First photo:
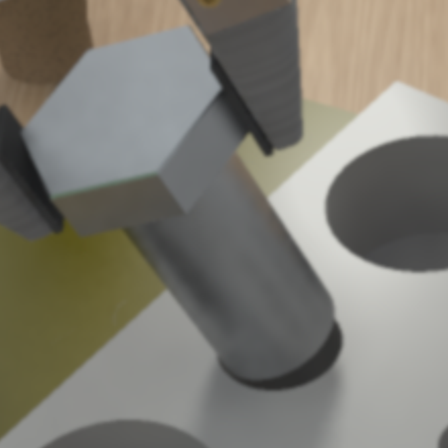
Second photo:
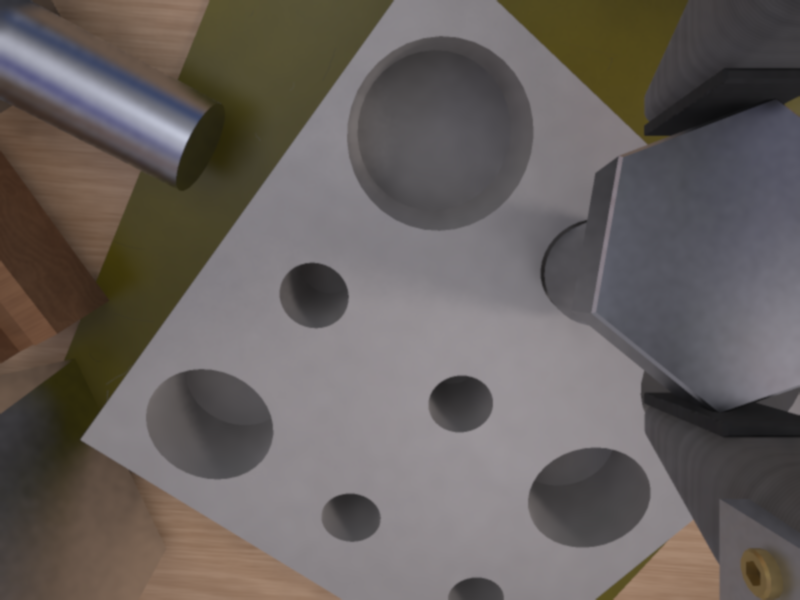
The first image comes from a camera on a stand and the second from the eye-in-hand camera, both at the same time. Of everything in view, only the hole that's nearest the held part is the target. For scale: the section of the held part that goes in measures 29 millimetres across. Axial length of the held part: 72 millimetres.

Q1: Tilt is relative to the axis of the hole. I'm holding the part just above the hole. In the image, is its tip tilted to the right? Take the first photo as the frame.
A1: Yes

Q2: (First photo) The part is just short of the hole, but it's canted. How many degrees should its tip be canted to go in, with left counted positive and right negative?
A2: +19°

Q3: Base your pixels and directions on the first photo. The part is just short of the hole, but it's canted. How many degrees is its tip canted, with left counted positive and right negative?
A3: -19°
